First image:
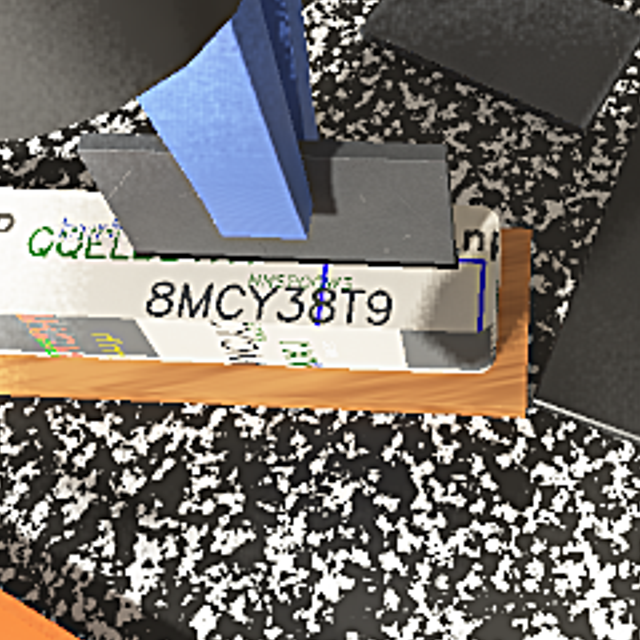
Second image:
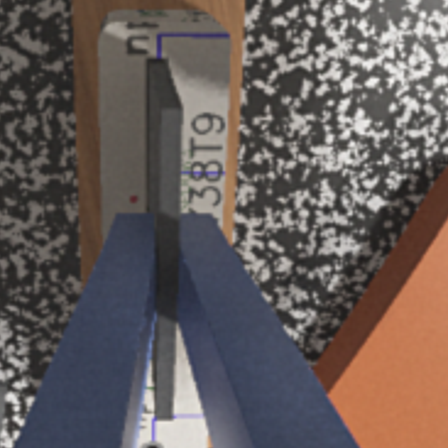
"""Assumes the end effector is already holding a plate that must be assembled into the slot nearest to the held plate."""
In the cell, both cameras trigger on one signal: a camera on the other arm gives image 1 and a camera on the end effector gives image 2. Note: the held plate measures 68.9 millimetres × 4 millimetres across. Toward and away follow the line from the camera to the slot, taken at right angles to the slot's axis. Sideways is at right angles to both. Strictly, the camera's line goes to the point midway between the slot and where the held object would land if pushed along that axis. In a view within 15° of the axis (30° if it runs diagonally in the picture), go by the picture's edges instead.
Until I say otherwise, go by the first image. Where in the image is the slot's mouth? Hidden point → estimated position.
(297, 252)
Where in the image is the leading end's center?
(295, 250)
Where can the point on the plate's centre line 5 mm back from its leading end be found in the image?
(291, 238)
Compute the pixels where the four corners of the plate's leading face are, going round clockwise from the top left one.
(139, 235), (455, 247), (454, 264), (135, 252)
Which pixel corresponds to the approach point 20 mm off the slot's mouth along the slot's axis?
(282, 206)
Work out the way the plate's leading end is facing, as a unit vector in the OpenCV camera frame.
[0.02, 0.56, 0.83]
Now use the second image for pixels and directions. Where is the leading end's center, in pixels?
(157, 201)
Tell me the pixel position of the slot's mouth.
(155, 198)
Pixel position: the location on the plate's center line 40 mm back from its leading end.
(167, 283)
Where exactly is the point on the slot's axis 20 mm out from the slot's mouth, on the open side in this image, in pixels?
(160, 233)
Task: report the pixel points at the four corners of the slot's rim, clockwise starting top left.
(146, 57), (168, 57), (163, 319), (144, 319)
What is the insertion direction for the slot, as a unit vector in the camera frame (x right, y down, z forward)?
[-0.04, -0.48, 0.88]
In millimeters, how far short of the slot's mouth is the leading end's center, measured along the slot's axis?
1.6 mm
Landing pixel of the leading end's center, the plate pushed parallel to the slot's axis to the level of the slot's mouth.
(156, 199)
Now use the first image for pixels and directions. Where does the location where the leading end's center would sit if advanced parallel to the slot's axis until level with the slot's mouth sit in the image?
(296, 253)
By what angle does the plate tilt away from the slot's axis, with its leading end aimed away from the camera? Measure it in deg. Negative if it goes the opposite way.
0
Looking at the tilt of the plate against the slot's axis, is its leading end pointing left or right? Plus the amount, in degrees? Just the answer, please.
0 degrees
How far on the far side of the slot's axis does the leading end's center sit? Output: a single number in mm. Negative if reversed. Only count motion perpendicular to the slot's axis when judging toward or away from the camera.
-0.1
